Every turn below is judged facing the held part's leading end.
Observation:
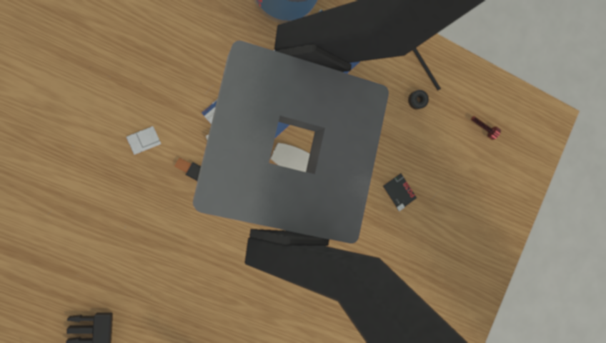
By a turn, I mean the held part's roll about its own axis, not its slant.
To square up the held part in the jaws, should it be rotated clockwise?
yes
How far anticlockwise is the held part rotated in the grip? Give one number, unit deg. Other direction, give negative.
5.1
